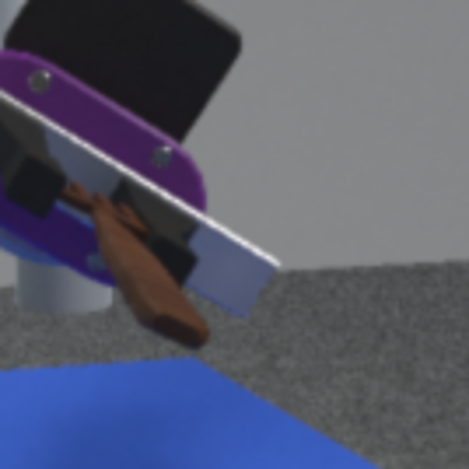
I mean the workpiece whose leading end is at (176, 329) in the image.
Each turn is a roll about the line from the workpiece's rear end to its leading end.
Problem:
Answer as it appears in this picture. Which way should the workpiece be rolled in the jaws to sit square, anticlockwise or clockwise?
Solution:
Clockwise
